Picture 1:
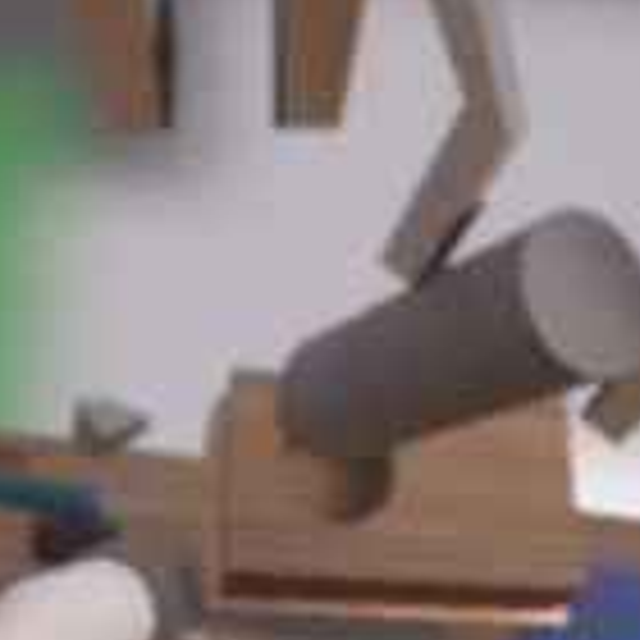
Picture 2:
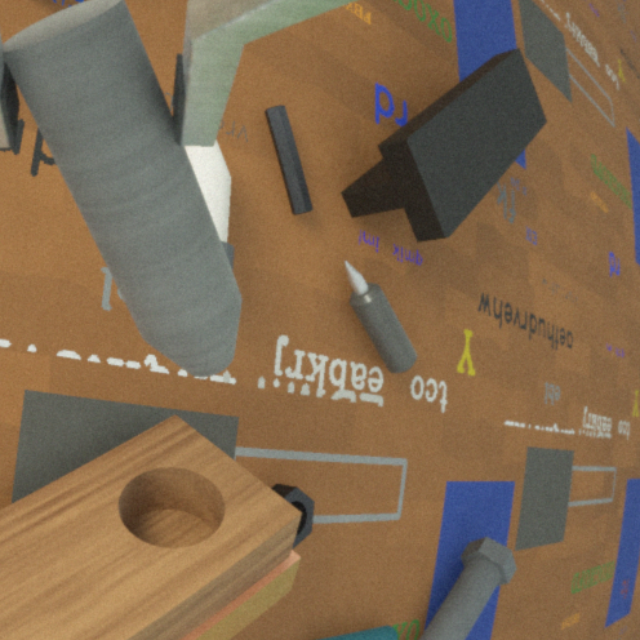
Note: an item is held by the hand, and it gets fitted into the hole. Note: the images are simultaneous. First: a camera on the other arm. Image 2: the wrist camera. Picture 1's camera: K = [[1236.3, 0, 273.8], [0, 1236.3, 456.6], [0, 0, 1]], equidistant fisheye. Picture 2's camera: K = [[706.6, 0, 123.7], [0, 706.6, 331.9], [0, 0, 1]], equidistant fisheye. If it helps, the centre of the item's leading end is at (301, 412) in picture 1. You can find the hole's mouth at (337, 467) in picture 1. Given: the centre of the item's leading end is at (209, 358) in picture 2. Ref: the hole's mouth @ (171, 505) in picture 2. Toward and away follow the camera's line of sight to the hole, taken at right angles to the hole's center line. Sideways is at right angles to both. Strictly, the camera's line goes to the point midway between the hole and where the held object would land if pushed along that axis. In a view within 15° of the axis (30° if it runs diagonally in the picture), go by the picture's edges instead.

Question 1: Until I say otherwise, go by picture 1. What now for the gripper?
Tilt the item's rear end 22° left and 5° away from the camera, pivoting on its tip. Move the item 11.3 mm right and 10.7 mm away from the camera. Then slide it straight in.
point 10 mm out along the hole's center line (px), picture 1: (346, 449)
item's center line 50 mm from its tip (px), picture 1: (452, 349)
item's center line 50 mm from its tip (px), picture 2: (130, 174)
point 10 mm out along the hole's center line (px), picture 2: (173, 479)
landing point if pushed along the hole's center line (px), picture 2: (199, 467)
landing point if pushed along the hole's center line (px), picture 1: (271, 486)
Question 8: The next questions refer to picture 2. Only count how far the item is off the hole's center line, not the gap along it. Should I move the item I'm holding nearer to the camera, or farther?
I should move it nearer.
